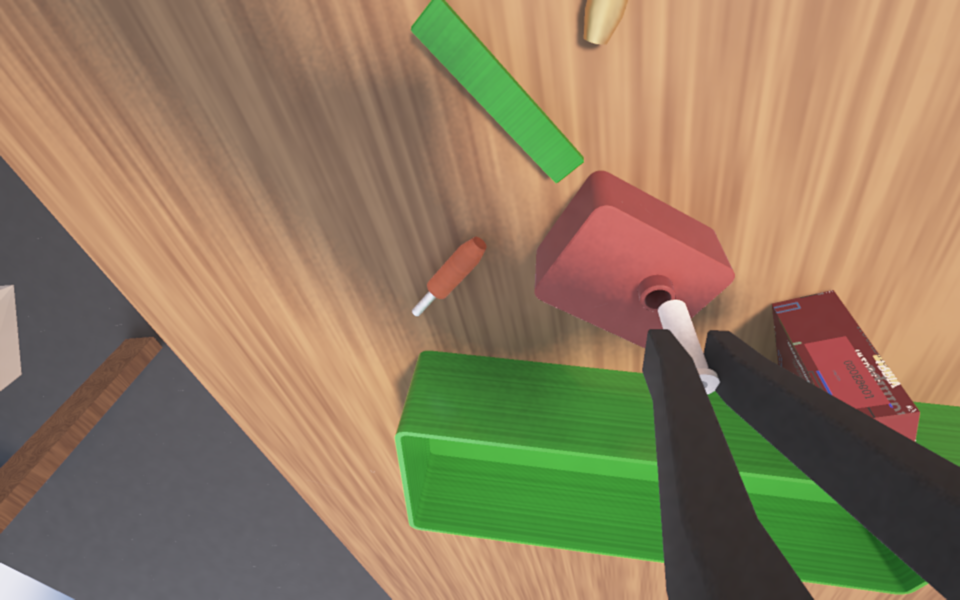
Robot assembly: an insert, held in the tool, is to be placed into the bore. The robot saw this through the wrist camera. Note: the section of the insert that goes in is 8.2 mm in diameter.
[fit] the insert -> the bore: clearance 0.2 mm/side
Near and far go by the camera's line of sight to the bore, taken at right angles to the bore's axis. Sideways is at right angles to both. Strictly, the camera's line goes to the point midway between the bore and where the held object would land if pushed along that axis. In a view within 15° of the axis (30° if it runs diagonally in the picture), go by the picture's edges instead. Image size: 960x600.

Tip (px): [671, 309]
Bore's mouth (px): [658, 299]
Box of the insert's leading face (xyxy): [658, 300, 685, 317]
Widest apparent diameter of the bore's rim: 27 px
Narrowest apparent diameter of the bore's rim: 19 px
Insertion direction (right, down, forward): [0.12, -0.65, 0.75]
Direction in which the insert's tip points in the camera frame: [0.03, -0.73, 0.68]
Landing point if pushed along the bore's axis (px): [667, 293]
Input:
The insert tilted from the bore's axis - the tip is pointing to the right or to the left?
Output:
Left
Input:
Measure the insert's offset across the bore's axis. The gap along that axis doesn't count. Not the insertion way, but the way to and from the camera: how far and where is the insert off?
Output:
2 mm too close to the camera
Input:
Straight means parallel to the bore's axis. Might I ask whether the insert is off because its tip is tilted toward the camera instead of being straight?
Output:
Yes
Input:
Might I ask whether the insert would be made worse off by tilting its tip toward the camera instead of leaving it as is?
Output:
Yes
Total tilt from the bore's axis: 8°
